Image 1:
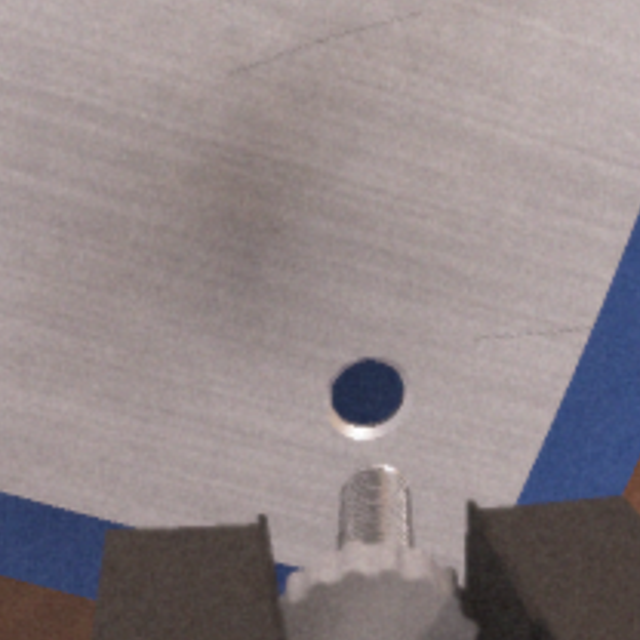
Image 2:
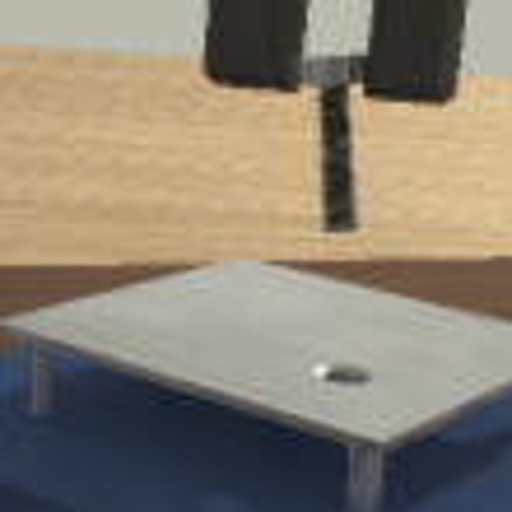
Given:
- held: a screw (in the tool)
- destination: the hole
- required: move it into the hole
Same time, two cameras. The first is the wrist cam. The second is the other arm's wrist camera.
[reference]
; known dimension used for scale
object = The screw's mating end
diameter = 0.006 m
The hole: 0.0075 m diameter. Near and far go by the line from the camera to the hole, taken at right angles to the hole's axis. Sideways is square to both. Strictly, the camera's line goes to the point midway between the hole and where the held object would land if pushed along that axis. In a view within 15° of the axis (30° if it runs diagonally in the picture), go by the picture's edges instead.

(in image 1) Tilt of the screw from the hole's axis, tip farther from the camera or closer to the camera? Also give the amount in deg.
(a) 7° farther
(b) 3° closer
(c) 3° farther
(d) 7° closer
a
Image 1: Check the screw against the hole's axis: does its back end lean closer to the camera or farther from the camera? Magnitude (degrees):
closer, 7°
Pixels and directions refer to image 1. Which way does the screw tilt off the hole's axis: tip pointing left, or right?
right
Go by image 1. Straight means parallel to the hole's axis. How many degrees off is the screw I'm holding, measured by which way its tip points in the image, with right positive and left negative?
7°
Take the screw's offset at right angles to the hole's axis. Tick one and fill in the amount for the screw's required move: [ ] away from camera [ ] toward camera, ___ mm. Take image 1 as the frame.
Away from camera, 2.5 mm
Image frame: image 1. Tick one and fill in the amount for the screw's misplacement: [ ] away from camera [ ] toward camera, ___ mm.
Toward camera, 2.5 mm
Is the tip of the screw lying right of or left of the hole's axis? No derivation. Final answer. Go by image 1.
left
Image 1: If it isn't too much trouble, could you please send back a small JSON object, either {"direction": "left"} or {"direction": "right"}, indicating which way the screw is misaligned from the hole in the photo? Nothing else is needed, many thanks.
{"direction": "left"}
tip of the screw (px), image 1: (375, 494)
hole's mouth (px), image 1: (368, 398)
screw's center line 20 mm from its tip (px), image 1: (373, 616)
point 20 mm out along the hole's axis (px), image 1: (403, 498)
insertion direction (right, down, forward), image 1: [0.04, -0.24, 0.97]
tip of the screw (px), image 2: (340, 230)
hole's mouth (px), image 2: (344, 374)
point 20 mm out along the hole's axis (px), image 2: (355, 247)
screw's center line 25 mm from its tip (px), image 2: (331, 63)
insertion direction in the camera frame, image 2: [-0.05, 0.96, 0.27]
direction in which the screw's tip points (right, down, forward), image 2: [0.07, 0.99, 0.14]
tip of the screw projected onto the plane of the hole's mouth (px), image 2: (329, 368)
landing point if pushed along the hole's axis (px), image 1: (341, 384)
